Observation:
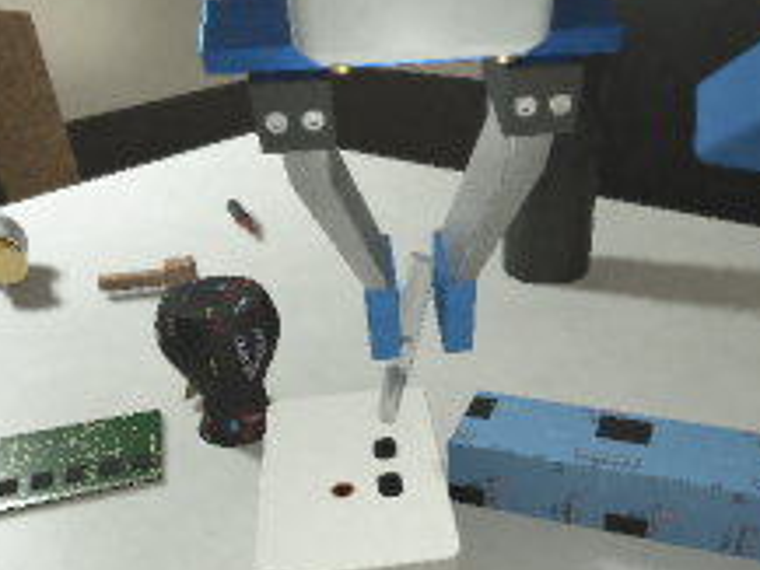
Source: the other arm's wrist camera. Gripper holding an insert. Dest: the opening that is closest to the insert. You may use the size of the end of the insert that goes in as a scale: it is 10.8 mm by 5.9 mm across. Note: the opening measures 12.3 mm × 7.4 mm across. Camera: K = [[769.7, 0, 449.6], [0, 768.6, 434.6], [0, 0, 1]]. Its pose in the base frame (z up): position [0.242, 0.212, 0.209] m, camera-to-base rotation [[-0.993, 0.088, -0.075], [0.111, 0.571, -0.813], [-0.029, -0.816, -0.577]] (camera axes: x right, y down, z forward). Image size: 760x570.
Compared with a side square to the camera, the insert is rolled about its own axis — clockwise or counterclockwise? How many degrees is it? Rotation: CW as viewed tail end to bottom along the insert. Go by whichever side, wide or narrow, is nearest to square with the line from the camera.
Can't tell exactly from this view: somewhere between 13° clockwise and 32° counterclockwise. I'd look again from closer, or from another side.
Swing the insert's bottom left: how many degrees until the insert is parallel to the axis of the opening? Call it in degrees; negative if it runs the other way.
-17
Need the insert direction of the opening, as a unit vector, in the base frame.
[0.00, 0.00, -1.00]
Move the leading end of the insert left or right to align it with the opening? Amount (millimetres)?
1.1 mm left
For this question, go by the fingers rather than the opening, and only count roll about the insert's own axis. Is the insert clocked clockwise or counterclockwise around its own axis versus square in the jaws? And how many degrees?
Unclear from this view: probably between 35° clockwise and 10° counterclockwise. A closer look or another angle would help.
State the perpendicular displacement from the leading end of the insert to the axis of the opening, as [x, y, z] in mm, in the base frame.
[1.0, 1.2, 0.0]
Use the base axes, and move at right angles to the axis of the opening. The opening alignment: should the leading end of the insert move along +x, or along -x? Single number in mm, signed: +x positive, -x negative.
1.0
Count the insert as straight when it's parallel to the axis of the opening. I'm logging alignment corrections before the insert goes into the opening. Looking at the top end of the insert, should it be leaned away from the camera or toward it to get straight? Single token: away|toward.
toward
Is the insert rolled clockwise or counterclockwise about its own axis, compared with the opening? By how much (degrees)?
Hard to tell from this view: probably between 4° clockwise and 42° counterclockwise. A closer look or another angle would help.
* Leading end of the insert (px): (385, 417)
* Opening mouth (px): (385, 448)
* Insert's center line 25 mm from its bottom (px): (401, 349)
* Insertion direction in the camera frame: [0.03, 0.82, 0.58]
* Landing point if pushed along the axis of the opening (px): (388, 446)
